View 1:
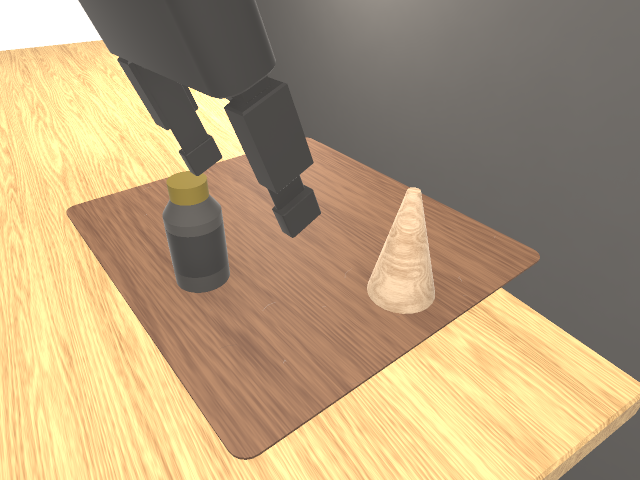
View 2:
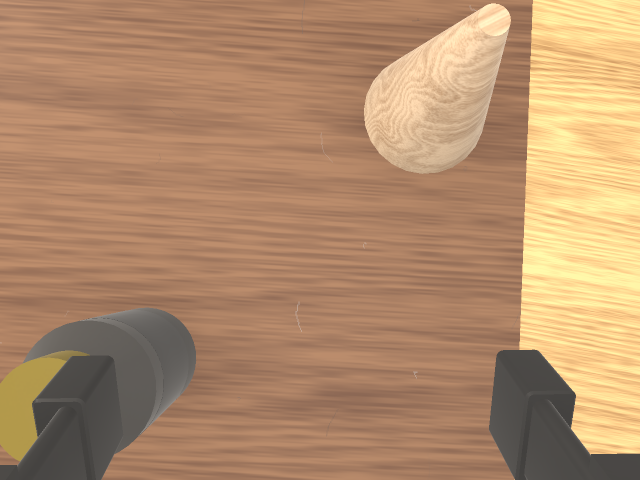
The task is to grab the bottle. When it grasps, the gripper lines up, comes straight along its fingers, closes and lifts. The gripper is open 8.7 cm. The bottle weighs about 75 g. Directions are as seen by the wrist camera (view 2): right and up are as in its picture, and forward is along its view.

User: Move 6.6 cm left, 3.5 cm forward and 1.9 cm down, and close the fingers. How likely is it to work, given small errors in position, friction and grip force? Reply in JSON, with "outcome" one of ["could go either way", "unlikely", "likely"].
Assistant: {"outcome": "likely"}
